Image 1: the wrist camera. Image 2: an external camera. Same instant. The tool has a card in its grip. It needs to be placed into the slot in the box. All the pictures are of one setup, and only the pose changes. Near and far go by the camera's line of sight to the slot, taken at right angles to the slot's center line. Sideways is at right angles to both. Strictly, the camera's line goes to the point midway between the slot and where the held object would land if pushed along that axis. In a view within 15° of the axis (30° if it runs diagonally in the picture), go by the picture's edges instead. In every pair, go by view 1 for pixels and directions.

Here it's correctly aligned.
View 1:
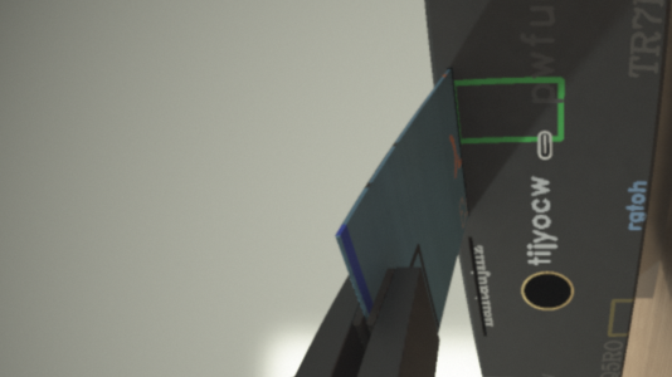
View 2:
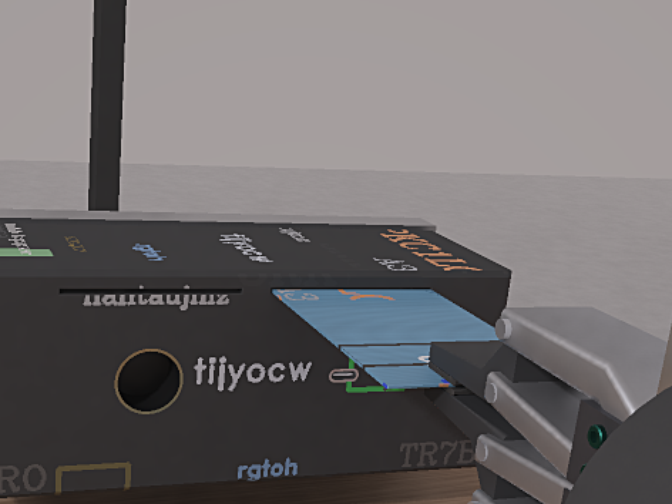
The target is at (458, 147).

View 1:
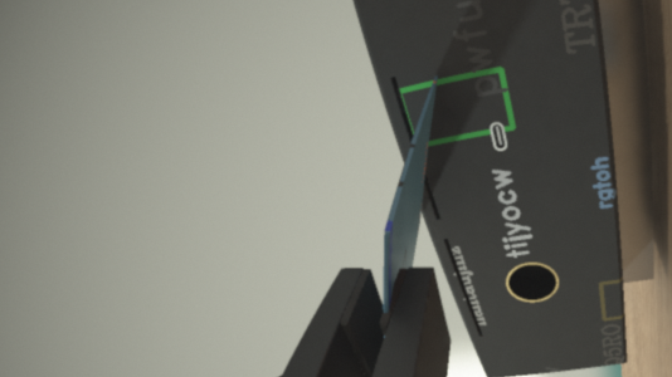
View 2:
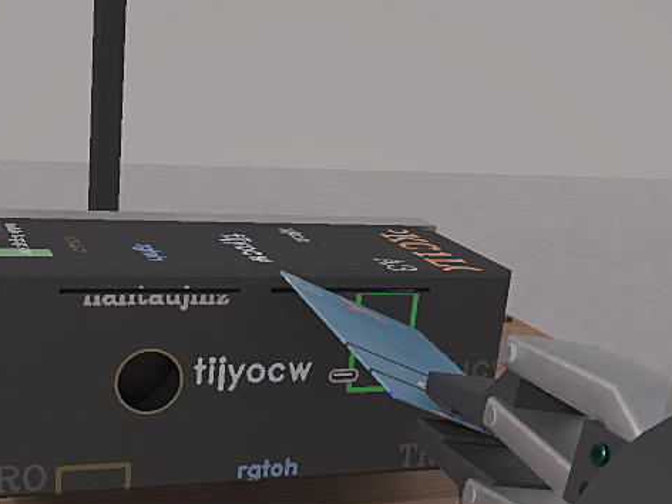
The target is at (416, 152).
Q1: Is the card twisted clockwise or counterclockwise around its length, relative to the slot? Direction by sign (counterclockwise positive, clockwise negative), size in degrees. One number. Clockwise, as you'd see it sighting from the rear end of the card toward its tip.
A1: -22
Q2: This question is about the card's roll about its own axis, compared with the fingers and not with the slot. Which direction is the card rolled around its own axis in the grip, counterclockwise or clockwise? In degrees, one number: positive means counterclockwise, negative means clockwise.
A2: -14
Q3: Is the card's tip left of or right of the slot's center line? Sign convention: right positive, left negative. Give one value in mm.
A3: 3.1
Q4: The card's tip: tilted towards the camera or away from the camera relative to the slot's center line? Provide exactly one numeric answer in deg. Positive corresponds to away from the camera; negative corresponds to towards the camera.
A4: 3
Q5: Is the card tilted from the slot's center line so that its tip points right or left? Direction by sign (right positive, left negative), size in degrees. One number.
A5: -4

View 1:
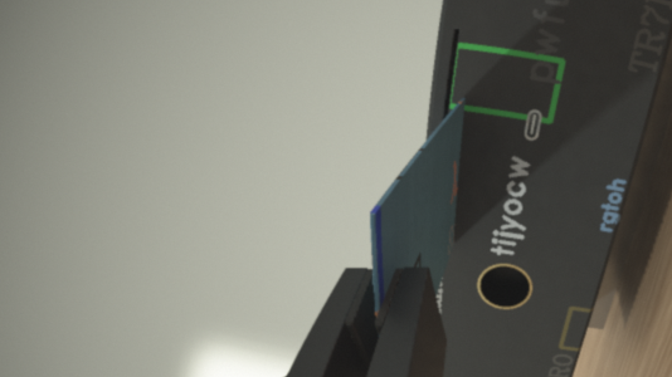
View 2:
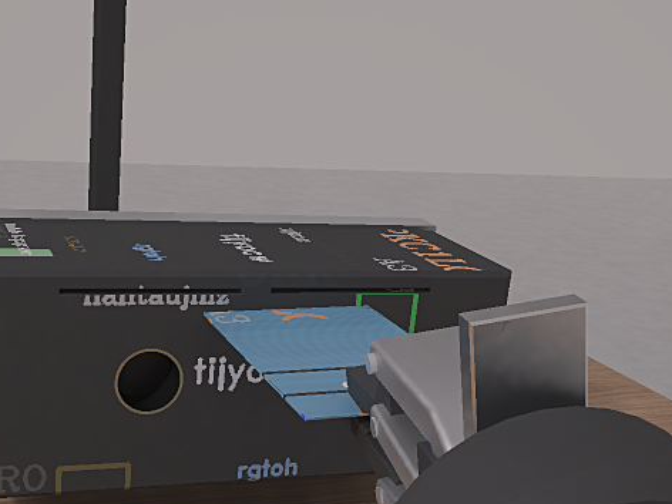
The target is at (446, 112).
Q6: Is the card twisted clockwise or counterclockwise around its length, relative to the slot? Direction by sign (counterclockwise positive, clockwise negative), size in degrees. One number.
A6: 2
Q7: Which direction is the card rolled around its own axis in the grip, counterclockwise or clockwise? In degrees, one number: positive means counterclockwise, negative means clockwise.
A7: -10
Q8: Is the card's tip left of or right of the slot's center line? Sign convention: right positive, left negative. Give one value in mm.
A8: 14.4
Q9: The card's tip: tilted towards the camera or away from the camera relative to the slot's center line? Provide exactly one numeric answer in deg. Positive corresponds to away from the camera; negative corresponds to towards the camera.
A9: 1
